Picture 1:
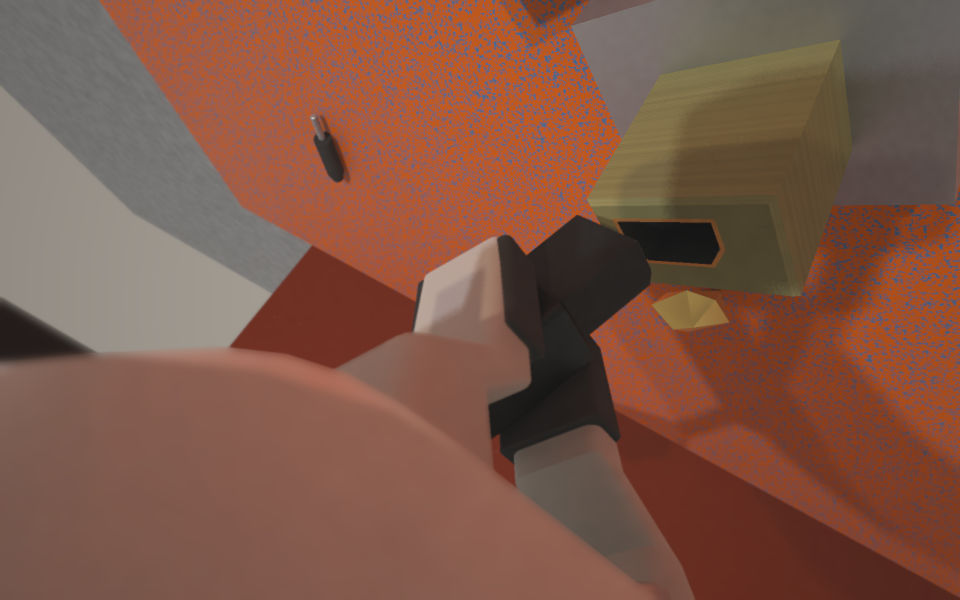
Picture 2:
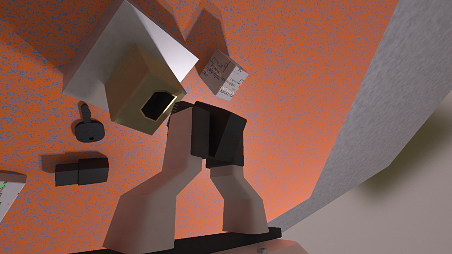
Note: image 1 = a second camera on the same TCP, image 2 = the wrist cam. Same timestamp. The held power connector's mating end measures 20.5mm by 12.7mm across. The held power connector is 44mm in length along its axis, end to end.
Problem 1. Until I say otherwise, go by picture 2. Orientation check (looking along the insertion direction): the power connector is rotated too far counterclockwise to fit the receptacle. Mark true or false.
True

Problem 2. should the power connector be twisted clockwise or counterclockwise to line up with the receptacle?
clockwise

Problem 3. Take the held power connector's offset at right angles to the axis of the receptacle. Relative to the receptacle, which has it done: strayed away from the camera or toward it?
away

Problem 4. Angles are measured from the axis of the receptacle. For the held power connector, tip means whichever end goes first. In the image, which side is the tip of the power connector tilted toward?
Left

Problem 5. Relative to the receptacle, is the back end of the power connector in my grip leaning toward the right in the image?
Yes

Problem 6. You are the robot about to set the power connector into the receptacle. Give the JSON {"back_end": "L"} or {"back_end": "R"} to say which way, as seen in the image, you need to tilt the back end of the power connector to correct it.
{"back_end": "L"}

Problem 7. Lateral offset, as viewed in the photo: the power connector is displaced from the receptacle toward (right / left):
Right

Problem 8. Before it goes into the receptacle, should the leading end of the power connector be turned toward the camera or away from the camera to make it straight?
toward

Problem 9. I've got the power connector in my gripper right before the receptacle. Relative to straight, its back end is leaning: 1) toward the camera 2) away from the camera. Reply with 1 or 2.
1

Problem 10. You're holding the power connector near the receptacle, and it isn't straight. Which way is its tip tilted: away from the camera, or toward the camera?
away
